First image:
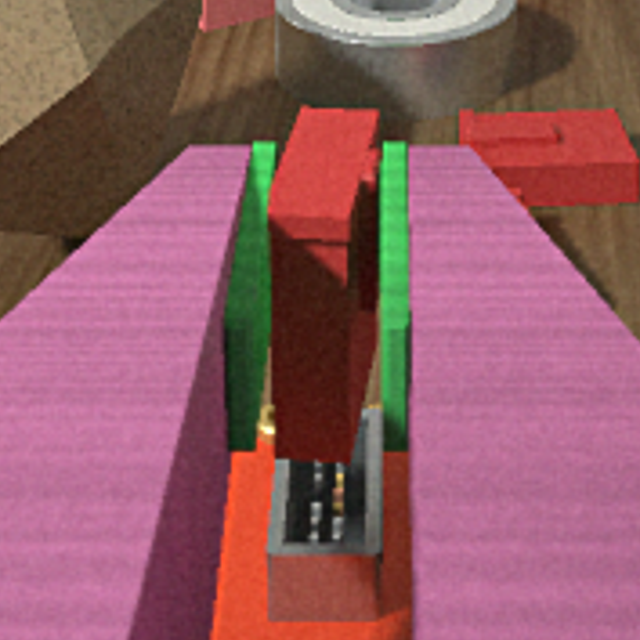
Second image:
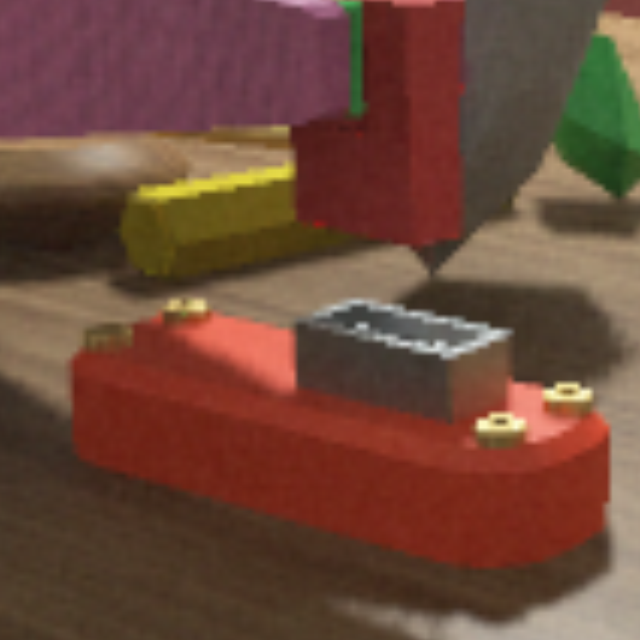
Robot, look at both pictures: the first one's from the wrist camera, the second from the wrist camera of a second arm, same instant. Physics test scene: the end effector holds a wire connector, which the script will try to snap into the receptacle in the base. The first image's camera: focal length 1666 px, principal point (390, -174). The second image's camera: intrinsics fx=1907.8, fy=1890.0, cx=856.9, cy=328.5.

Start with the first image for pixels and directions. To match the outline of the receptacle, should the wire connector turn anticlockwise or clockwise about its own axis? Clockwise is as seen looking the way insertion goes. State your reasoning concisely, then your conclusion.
Across its bottom, its midline runs from (291, 398) to (364, 403)
Matched to the receptacle, that would run from (291, 400) to (364, 400)
So it's rolled about 7° clockwise
Answer: anticlockwise
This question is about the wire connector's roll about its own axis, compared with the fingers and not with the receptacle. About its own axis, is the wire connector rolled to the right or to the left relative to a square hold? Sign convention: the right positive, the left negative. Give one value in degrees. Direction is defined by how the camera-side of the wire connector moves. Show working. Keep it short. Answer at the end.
Across its bottom, its midline runs from (291, 398) to (364, 403)
Square in the fingers, that would run from (291, 400) to (364, 400)
So it's rolled about 7° to the left
Answer: -7
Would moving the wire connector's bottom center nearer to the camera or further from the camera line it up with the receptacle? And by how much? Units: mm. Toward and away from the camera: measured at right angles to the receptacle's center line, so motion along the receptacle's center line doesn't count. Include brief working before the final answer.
The first image: bottom at (328, 400), receptacle at (327, 476)
The second image: bottom at (377, 230), receptacle at (401, 326)
Let g be the gap along the axis, d the offset away from the first image's camera, and s the offset to the right in the first image
s ≈ 0.1 mm
In the first image it looks 6.3 mm out along the axis: 0.79 g + 0.61 d = 6.3
In the second image it looks 9.8 mm out along the axis: 0.96 g - 0.18 d - 0.23 s = 9.8
Solving: g = 9.8 mm, d = -2.4 mm
Answer: further, 2.4 mm
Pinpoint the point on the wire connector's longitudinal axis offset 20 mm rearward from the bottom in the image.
(324, 200)
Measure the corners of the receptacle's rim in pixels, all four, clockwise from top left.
(294, 417), (368, 417), (365, 543), (282, 543)
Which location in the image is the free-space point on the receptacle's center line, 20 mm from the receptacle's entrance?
(325, 283)
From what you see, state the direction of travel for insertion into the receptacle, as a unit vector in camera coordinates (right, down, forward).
[0.00, 0.96, 0.28]
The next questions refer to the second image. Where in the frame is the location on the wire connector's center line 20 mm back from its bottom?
(370, 32)
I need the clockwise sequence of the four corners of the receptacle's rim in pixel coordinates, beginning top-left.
(309, 319), (356, 304), (493, 333), (448, 350)
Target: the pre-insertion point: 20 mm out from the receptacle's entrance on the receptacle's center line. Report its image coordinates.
(397, 134)
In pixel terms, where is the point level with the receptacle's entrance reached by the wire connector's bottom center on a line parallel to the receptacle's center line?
(379, 322)
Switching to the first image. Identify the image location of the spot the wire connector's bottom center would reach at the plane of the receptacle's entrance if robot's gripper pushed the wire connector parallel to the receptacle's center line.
(329, 495)
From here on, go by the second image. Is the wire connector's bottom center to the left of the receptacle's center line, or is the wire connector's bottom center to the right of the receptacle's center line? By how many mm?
left, 2.1 mm
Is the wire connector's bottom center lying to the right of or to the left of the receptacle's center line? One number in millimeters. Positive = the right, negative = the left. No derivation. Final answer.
-2.1
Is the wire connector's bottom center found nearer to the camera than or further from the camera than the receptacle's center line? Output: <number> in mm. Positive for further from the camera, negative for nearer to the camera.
1.5
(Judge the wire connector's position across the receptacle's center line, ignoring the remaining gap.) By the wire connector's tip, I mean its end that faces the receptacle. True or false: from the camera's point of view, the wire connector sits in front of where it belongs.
False
